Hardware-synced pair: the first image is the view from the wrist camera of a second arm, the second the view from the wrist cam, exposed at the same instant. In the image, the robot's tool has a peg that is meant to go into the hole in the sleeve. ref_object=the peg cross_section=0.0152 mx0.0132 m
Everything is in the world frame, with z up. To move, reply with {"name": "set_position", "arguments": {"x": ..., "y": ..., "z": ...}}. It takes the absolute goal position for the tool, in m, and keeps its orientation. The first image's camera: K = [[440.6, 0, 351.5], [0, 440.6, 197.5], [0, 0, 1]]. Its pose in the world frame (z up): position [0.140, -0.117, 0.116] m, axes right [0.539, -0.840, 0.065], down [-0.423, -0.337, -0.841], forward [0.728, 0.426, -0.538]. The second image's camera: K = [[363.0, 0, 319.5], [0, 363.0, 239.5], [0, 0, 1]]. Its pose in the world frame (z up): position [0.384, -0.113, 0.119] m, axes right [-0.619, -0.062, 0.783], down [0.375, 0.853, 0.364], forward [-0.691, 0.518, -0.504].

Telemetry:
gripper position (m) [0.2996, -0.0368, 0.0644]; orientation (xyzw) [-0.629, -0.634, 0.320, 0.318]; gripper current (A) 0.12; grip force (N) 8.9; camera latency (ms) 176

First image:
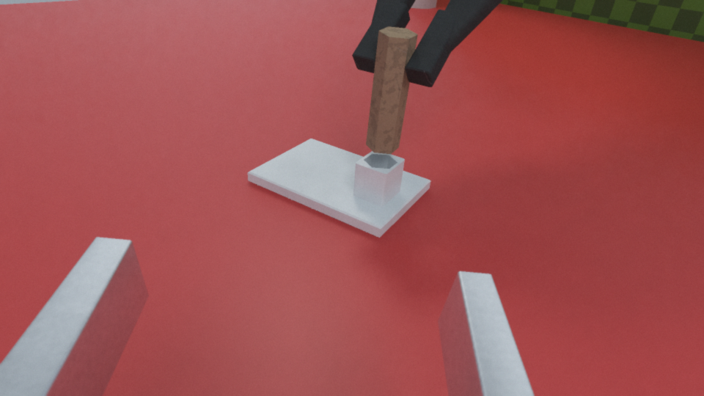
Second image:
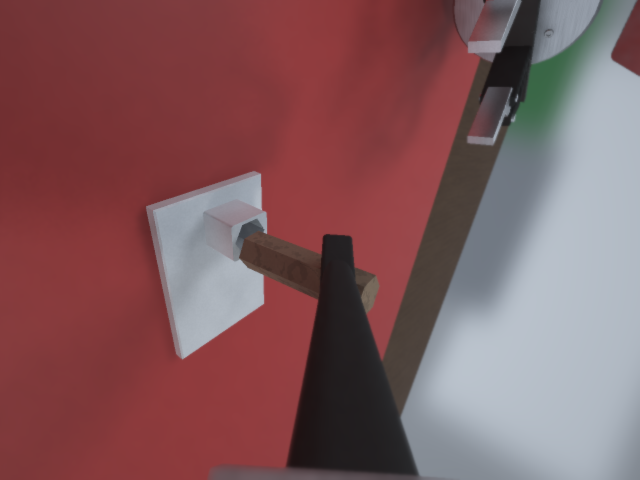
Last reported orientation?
[-0.629, -0.634, 0.320, 0.318]
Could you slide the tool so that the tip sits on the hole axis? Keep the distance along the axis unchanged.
{"name": "set_position", "arguments": {"x": 0.2958, "y": -0.0387, "z": 0.0644}}
